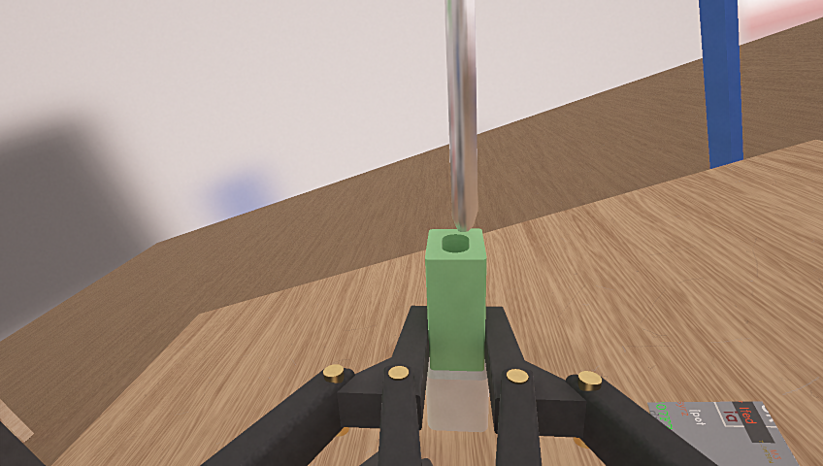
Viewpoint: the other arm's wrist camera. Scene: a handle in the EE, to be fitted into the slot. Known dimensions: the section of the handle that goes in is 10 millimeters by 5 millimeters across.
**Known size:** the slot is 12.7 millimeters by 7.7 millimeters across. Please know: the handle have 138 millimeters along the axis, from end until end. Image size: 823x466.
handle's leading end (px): (465, 228)
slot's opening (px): (455, 242)
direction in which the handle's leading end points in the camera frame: [0.07, 0.94, 0.34]
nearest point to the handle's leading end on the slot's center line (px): (455, 224)
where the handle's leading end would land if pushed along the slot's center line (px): (465, 247)
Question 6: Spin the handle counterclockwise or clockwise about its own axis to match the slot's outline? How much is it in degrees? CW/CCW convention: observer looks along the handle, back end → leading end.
counterclockwise, 21°
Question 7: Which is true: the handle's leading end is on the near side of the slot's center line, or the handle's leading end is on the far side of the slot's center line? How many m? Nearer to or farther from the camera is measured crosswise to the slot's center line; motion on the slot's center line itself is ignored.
near side, 0.003 m
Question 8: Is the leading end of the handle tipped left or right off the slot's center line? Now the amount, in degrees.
right, 1°
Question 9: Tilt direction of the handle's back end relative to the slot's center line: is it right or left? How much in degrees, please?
left, 1°
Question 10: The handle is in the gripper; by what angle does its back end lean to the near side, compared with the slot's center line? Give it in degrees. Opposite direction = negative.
-2
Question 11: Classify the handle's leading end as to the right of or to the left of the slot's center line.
right
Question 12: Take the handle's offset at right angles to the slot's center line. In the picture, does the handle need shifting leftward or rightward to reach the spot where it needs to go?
It needs shifting leftward.
